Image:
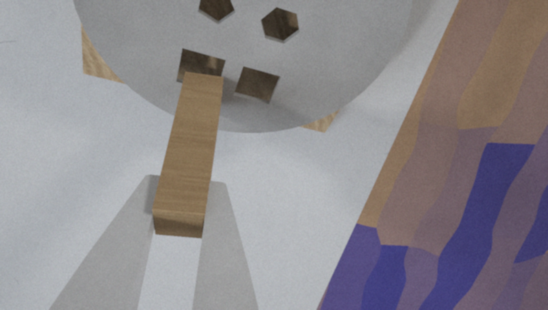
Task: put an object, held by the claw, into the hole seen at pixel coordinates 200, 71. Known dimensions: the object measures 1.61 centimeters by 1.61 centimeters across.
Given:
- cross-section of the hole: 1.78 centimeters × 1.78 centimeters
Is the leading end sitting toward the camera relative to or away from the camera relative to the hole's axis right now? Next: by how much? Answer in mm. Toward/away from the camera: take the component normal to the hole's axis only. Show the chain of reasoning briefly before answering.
Leading end at [204, 88], hole at [200, 71]
Gap along the axis ≈ 0.2 mm
Pushed straight in, it lands at [204, 88]
Its miss has a component of 15.6 px away from the camera
Scale that way ≈ 1.8 px/mm
Offset = 15.6 / 1.8 = 8.7 mm
Final answer: away, 8.7 mm

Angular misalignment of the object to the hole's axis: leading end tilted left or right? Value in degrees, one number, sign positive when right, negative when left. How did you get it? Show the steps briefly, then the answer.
Leading end at [204, 88]
50 mm back along its center line: [187, 179]
If it were straight, that would be at [187, 179]
The difference has a component of 0.0 px right
At about 2.88 px/mm, that's 0.0 / 2.88 = 0.0 mm
Its tail end leans asin(0.0 / 50) = 0° that way
Final answer: 0

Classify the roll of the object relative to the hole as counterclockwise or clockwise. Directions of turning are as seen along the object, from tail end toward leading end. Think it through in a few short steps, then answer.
Across its leading end, its midline runs from [186, 85] to [221, 90]
Matched to the hole, that would run from [186, 83] to [220, 92]
So it's rolled about 9° counterclockwise
Final answer: counterclockwise

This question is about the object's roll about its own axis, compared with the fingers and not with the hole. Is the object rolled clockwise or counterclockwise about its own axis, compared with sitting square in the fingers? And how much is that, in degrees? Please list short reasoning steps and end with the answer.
Across its leading end, its midline runs from [186, 85] to [221, 90]
Square in the fingers, that would run from [186, 85] to [221, 90]
So it's rolled about 0°
Final answer: 0°

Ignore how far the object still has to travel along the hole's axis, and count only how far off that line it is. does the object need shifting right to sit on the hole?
no
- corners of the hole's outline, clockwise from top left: [182, 48], [226, 60], [216, 91], [176, 81]
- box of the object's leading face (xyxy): [186, 72, 222, 103]
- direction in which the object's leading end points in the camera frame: [0.00, -0.76, 0.65]
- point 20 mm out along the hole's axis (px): [194, 103]
